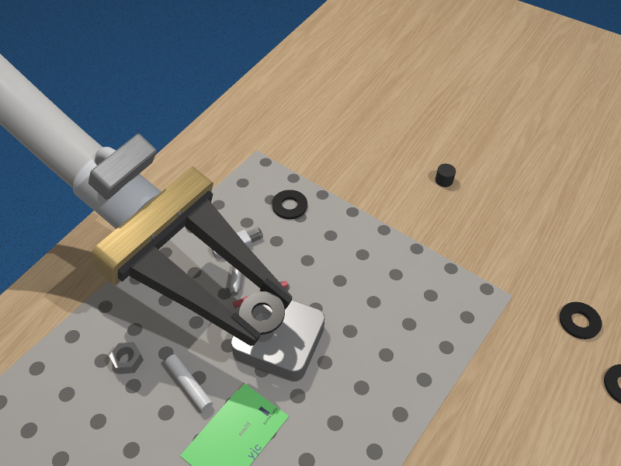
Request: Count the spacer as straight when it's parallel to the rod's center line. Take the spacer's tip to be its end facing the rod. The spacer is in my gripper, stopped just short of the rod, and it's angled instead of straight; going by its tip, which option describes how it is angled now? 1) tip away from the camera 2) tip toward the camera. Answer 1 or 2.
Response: 1
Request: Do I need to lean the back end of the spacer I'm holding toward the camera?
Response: No.
